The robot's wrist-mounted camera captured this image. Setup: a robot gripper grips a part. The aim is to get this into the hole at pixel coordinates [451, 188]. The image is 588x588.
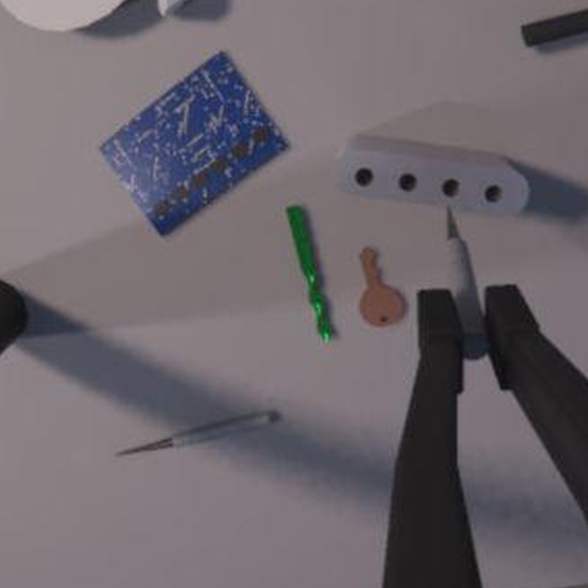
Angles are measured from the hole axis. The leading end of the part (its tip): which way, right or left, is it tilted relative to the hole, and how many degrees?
Right, 3°
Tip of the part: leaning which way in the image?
Right
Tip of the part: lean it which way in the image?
Left
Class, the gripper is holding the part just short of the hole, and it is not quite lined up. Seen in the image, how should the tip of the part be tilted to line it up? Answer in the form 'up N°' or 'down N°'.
down 5°
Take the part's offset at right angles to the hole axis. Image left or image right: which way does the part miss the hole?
Image left
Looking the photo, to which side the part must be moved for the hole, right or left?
Right
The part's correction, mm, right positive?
2.1 mm
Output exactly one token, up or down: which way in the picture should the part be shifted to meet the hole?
up
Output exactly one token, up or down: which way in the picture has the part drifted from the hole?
down
